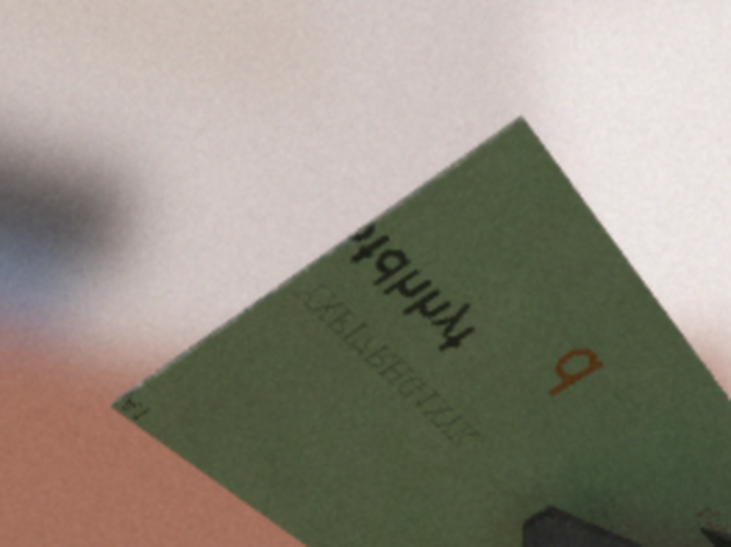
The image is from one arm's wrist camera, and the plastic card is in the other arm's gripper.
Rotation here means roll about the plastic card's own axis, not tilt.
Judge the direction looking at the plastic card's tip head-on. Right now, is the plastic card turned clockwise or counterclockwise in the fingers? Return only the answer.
counterclockwise

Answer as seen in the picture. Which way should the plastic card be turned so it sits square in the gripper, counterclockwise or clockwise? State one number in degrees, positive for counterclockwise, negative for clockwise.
-21

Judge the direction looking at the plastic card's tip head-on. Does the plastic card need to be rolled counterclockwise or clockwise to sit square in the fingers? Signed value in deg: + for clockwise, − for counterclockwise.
21
